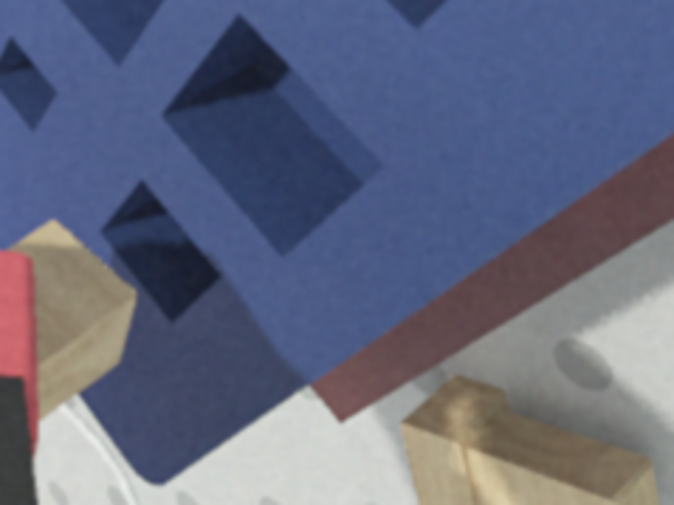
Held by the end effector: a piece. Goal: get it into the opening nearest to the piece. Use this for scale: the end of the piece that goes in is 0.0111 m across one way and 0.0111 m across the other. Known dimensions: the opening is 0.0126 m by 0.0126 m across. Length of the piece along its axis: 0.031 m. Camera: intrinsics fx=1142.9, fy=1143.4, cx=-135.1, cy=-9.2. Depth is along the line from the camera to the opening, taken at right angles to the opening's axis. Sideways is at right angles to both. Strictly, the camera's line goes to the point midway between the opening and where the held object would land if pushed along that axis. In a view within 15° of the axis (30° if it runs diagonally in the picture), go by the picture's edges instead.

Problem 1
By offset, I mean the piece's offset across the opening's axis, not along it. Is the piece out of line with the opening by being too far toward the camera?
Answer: Yes
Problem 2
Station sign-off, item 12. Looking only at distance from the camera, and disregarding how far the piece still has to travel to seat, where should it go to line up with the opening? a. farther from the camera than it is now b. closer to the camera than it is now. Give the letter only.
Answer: a
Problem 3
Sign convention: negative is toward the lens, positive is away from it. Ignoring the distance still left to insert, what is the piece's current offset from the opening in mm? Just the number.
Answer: -5.1
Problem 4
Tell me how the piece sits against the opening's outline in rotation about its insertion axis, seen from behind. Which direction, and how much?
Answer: Counterclockwise, 16 degrees
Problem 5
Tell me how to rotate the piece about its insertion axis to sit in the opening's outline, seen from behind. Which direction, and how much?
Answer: Clockwise, 16 degrees
